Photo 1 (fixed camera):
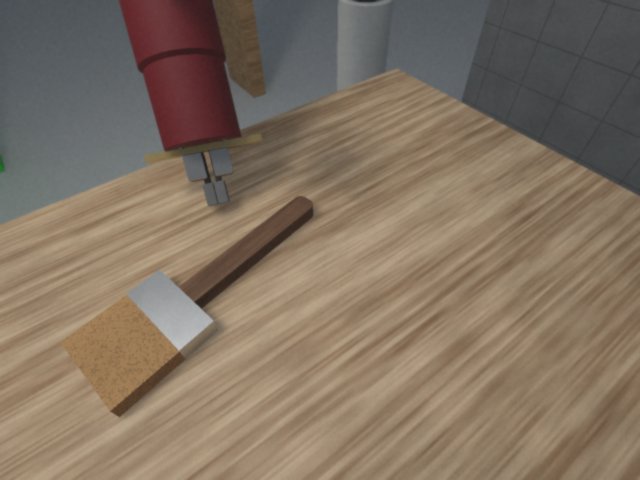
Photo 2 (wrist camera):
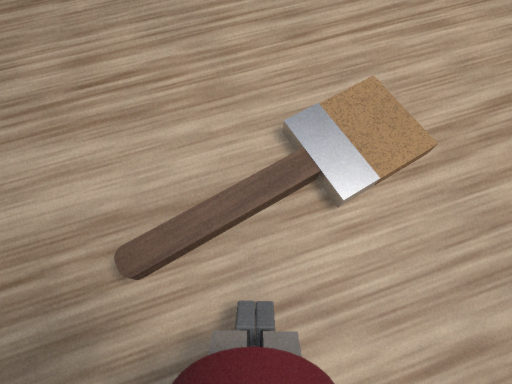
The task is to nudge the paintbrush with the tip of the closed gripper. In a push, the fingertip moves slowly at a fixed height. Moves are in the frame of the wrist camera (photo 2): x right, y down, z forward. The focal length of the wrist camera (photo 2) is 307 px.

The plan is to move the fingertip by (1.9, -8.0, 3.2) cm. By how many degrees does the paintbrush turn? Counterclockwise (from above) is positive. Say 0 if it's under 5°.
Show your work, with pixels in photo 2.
The push goes from (255, 316) to (287, 162).
In photo 2, it goes mostly up.
The center of mass is at (310, 163).
The push's line passes left of the center of mass.
Pushing up, left of the center of mass, turns it clockwise.
Answer: -18

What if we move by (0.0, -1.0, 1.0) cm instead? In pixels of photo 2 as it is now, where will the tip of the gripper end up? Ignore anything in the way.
(255, 290)
